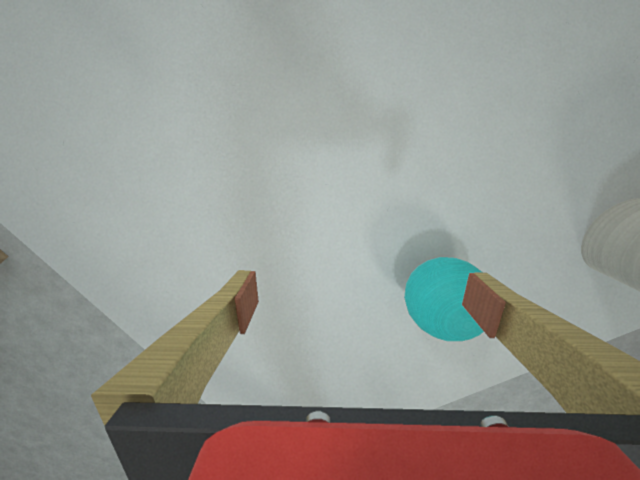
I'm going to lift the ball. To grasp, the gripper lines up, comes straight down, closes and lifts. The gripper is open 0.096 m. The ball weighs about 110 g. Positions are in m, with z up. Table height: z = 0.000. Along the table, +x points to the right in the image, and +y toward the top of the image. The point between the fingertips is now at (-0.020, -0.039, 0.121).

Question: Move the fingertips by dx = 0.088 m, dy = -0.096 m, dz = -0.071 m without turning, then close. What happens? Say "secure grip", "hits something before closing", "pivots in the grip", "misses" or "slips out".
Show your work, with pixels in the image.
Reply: Open fingertips: (390, 341) and (504, 343)
Their height above the table: 0.050 m
Way in: clear.
The fingers overlap it by 0.008 m from their tips.
They meet a corner or a slope.
That's too steep for friction to hold.
Answer: slips out

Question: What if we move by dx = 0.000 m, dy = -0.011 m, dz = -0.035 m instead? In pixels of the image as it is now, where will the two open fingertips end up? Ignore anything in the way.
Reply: (273, 272) and (431, 274)

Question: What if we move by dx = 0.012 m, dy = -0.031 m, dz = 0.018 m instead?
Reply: (279, 368) and (498, 373)

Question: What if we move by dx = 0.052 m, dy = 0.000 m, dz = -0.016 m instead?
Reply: (364, 271) and (551, 273)

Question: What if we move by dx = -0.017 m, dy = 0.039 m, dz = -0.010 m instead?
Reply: (217, 198) and (431, 199)
